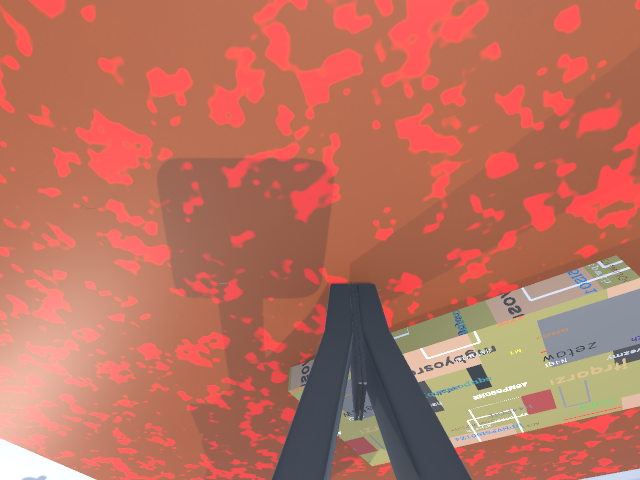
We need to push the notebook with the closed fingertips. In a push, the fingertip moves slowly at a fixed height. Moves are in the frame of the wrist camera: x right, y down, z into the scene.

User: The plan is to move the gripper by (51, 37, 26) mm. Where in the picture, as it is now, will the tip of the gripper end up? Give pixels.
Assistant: (464, 378)

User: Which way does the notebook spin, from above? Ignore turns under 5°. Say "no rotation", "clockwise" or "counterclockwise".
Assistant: no rotation
